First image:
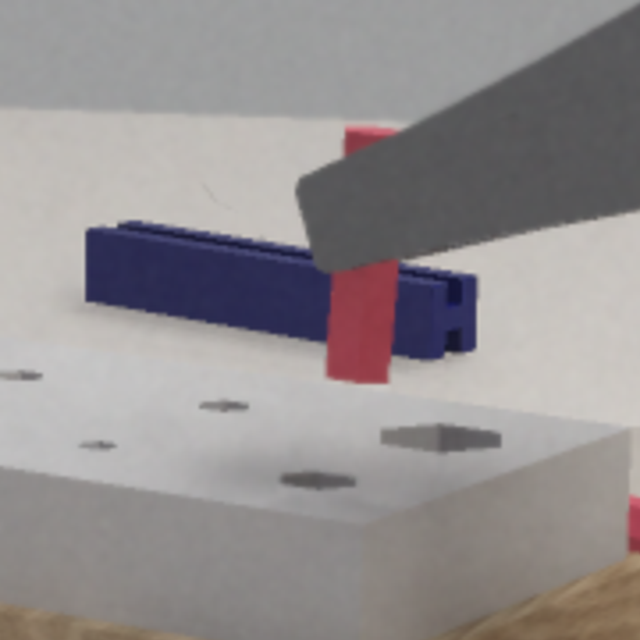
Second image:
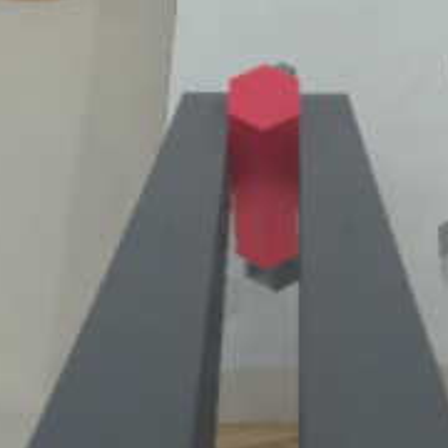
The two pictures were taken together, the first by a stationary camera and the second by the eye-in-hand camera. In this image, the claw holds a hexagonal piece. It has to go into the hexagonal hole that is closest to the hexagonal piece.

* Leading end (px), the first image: [356, 378]
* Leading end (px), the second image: [266, 238]
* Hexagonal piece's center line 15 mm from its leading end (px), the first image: [369, 224]
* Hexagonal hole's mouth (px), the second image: [277, 257]
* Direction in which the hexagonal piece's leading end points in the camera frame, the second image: [-0.01, 0.59, 0.80]
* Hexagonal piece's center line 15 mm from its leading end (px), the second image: [265, 155]
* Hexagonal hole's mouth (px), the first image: [318, 480]
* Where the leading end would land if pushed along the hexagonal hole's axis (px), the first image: [353, 486]
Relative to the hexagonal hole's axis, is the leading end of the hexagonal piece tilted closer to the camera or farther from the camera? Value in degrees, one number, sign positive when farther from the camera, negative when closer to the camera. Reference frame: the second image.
2
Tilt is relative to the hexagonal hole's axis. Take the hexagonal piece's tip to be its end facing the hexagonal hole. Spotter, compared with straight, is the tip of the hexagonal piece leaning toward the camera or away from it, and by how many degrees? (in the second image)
Away from the camera, 2°
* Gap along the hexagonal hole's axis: 10.8 mm
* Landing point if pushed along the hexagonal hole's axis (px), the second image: [274, 290]
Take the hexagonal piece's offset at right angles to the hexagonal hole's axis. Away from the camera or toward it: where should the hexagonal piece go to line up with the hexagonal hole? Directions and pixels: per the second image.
Away from it
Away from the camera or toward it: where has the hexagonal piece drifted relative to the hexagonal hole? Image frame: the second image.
Toward it
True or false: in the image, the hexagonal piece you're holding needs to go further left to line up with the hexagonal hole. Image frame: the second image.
False
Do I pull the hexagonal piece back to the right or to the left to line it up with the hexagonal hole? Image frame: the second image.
right
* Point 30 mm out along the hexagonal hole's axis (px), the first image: [326, 177]
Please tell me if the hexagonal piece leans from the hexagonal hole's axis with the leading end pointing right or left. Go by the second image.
Left
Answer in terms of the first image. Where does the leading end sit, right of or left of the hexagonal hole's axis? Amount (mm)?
3.4 mm right
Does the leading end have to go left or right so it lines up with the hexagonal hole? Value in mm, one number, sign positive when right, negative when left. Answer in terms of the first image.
-3.4
